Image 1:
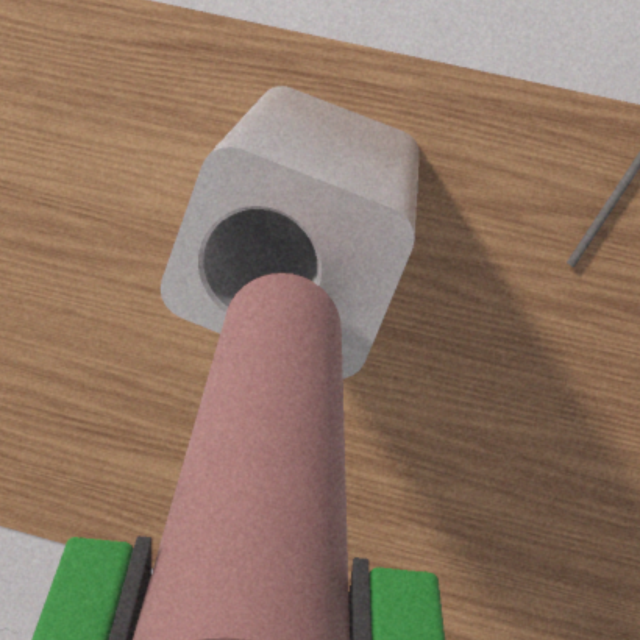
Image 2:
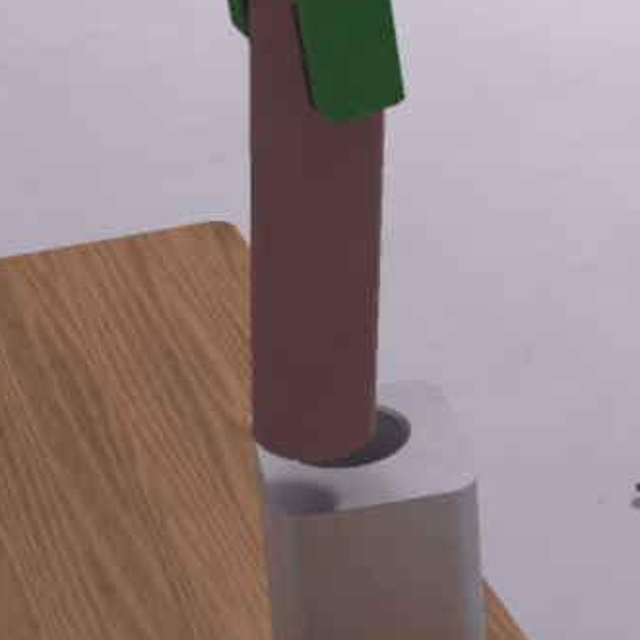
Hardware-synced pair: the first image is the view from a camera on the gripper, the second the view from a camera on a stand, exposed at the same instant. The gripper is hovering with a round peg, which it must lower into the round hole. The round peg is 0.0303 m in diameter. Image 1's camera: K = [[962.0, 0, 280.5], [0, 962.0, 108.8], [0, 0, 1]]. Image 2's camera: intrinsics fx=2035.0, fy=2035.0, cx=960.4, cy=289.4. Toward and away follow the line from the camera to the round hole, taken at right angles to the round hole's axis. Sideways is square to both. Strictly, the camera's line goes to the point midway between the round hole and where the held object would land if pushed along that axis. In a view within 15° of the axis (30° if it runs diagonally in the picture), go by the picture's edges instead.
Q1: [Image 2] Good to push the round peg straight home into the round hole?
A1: No. Swing the round peg's tail end 5° to the left and 4° further from the camera, pivoting on its tip. Shift the round peg 7.8 mm to the right and 12.7 mm further from the camera. Then push it straight in.
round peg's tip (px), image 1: [282, 329]
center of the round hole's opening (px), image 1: [259, 266]
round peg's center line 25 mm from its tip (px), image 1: [277, 371]
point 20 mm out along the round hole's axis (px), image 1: [245, 295]
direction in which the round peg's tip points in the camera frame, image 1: [0.05, -0.17, 0.98]
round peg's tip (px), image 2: [313, 427]
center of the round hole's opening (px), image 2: [345, 434]
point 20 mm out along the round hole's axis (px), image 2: [340, 368]
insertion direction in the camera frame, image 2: [-0.07, 0.89, 0.46]
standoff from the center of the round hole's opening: 10.8 mm
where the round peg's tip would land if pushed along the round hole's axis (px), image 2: [316, 462]
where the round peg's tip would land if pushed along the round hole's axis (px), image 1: [288, 312]
